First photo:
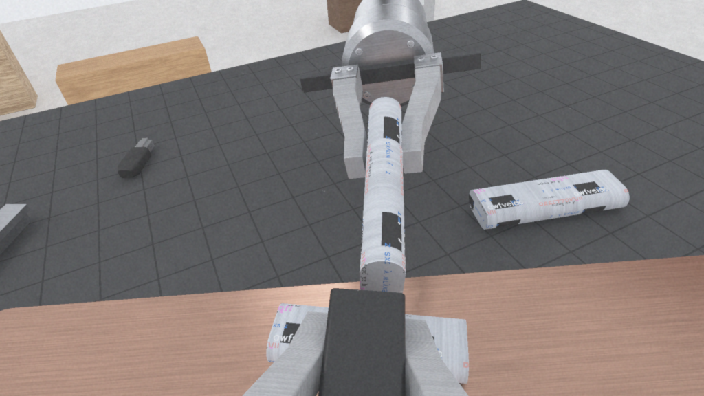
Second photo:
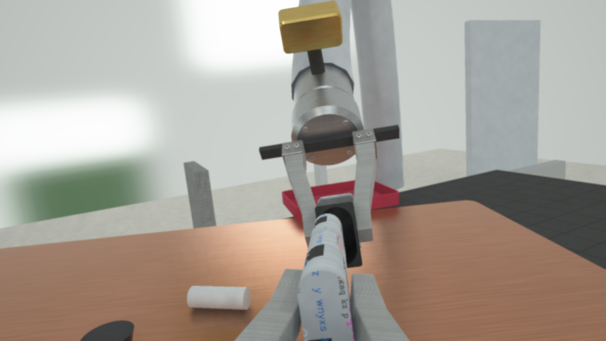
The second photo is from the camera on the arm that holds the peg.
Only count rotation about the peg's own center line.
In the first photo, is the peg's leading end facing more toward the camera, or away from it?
toward
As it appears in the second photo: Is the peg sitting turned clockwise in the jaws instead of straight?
no
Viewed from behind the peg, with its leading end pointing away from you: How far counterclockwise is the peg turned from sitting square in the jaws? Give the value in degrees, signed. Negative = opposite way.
10.6
